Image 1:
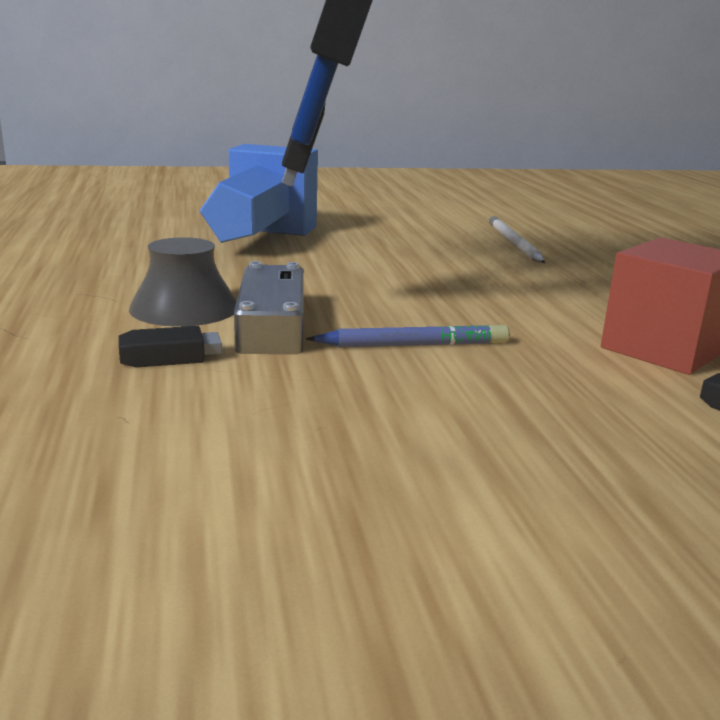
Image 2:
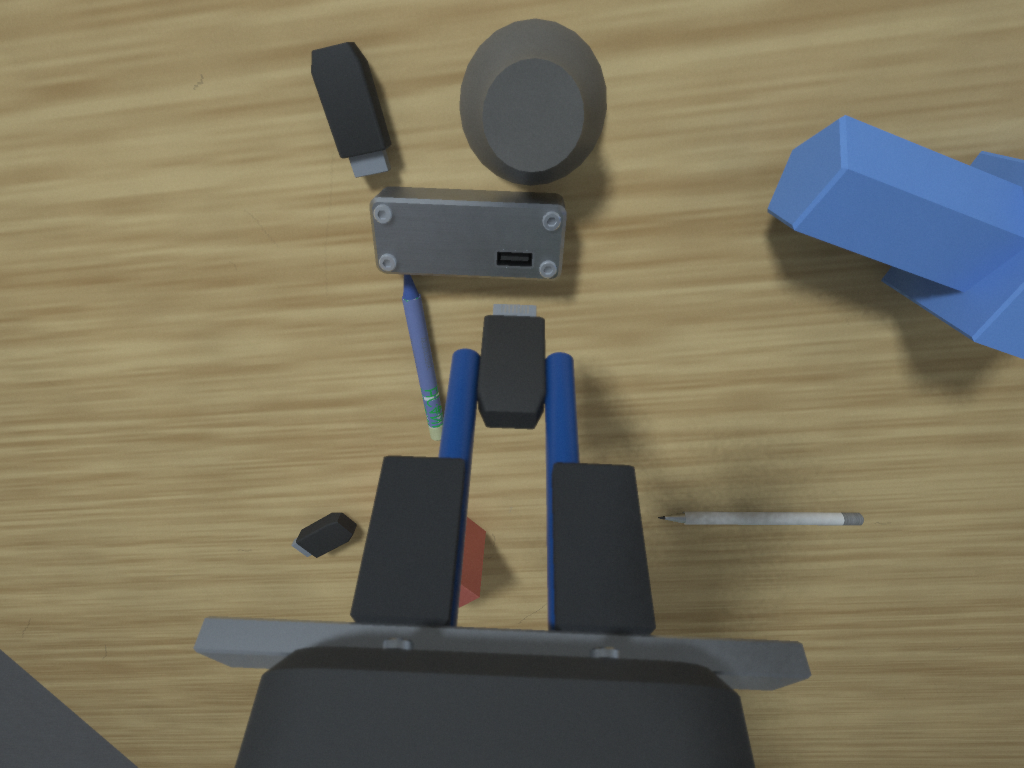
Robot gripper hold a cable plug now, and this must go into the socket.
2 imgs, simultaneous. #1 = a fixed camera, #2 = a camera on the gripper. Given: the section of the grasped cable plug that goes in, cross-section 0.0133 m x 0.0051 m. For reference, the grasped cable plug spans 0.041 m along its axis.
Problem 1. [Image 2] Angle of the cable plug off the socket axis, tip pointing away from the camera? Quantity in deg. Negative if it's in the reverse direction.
-19
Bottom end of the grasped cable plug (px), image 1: [287, 182]
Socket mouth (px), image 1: [285, 275]
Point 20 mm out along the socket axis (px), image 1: [285, 234]
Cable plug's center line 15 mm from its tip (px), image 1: [297, 151]
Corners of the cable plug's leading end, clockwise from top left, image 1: [282, 178], [292, 182], [292, 187], [281, 183]
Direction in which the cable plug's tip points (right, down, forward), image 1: [-0.36, 0.87, 0.33]
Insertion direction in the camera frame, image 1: [-0.04, 0.92, 0.39]
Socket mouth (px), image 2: [514, 259]
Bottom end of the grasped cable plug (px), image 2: [514, 310]
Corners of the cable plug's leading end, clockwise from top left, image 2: [493, 303], [536, 304], [535, 316], [493, 315]
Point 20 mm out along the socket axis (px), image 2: [512, 278]
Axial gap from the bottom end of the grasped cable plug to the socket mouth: 44.5 mm
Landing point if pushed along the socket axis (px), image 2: [517, 260]
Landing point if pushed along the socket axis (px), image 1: [286, 274]
